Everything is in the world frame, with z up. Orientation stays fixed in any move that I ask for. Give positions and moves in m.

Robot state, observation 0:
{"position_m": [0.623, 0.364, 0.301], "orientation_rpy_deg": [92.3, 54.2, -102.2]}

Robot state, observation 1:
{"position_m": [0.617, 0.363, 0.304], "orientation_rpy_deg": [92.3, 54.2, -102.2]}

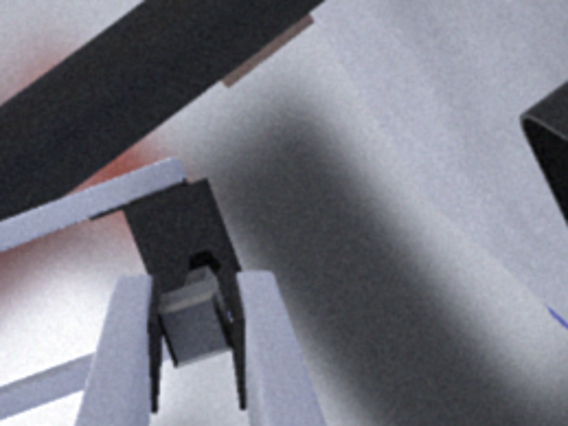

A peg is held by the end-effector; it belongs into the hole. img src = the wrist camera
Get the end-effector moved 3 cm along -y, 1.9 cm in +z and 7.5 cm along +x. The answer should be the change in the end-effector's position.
[0.075, -0.030, 0.019]
